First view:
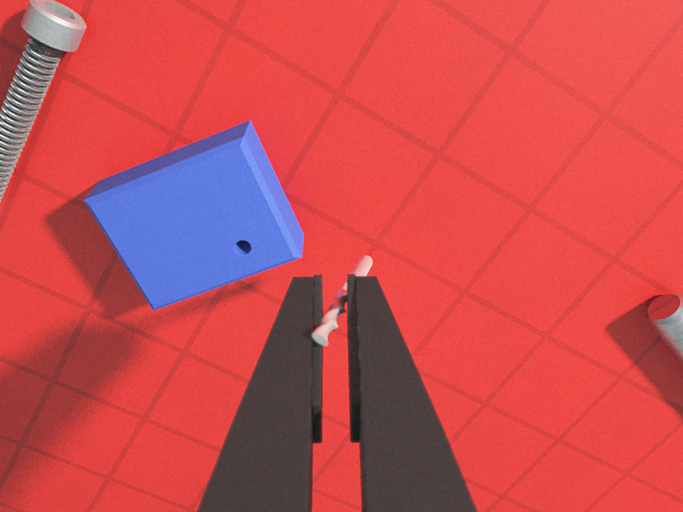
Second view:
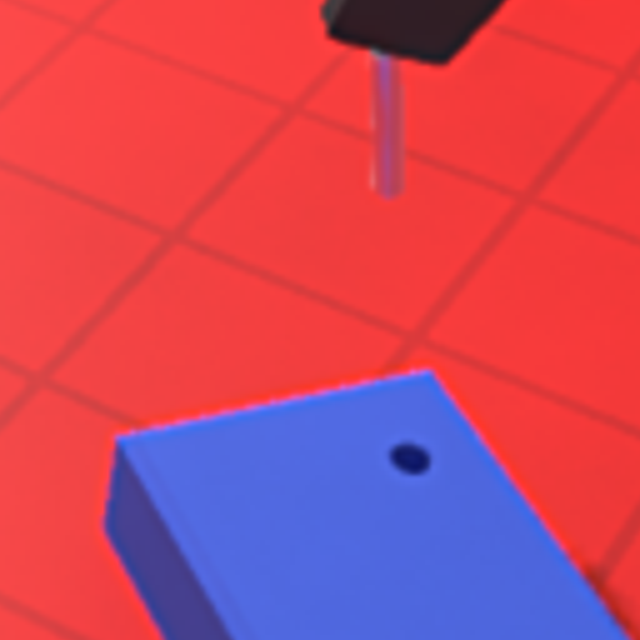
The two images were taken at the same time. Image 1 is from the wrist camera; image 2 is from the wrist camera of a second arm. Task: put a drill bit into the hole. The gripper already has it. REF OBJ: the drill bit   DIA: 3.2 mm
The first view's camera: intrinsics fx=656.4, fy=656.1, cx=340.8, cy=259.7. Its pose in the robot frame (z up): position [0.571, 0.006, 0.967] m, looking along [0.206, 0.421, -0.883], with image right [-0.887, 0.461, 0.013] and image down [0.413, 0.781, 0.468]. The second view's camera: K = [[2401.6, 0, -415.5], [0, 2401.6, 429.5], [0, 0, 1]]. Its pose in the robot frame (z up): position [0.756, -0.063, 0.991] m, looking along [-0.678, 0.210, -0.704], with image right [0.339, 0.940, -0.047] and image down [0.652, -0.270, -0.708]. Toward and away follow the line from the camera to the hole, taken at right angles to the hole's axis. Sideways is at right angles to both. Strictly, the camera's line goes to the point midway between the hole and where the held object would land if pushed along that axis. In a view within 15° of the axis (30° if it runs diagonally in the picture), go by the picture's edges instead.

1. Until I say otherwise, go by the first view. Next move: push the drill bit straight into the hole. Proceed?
Not yet. Swing the drill bit's rear end 13° to the right and 11° away from the viewer, pivoting on its leading end. Move the drill bit 30 mm to the left and 4 mm away from the viewer. Then slide it straight in.
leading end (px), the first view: [366, 261]
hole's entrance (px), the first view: [242, 247]
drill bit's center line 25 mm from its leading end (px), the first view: [347, 293]
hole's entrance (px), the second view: [411, 458]
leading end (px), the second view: [390, 188]
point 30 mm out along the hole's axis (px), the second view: [477, 224]
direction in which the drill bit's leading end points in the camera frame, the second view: [0.28, 0.55, 0.79]
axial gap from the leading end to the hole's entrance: 9 mm
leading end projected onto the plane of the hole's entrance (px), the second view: [373, 255]
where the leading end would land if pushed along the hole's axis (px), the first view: [364, 244]
